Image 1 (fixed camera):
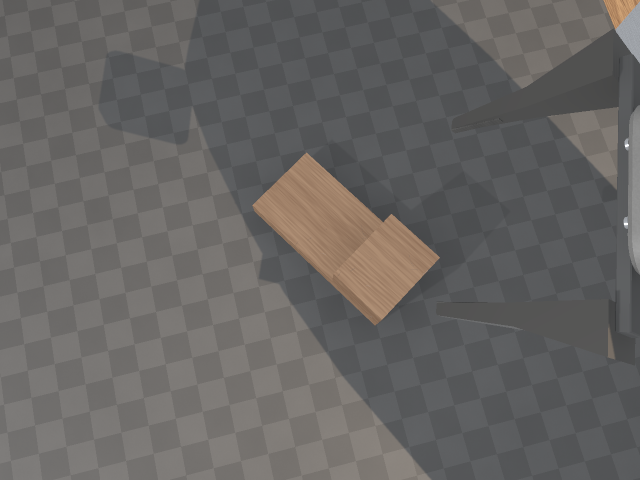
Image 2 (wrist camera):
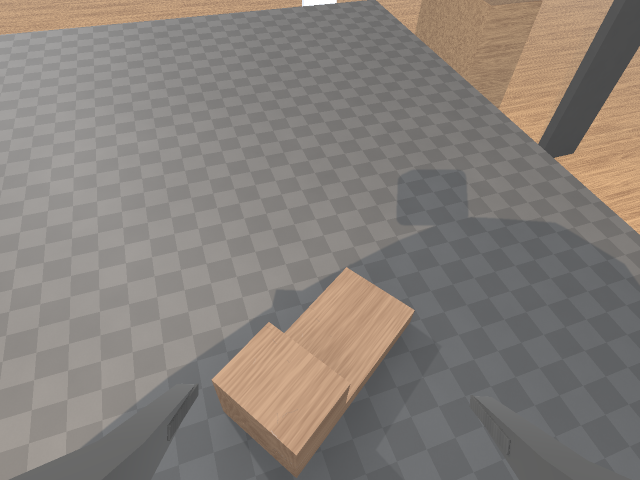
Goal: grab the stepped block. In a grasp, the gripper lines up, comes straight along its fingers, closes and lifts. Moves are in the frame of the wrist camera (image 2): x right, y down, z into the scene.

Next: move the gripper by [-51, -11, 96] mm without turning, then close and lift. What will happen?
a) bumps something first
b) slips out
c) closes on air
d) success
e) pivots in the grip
b
